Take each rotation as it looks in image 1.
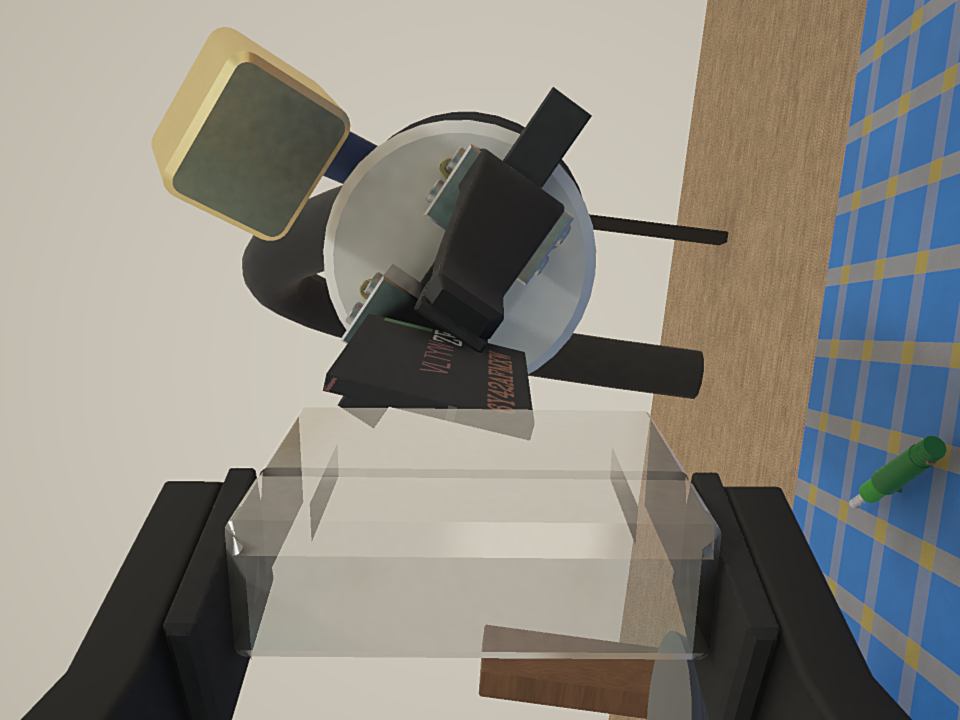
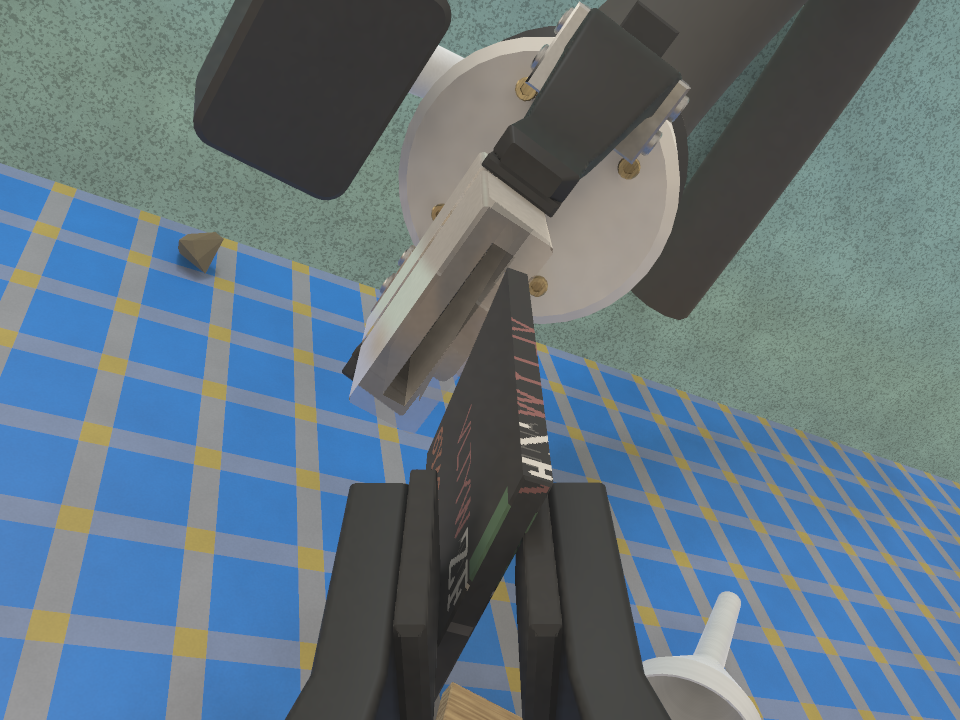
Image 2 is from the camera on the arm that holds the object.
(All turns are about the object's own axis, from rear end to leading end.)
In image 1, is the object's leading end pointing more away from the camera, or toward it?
toward

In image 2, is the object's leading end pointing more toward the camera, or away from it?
away

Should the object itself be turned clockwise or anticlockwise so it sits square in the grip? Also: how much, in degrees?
21° clockwise
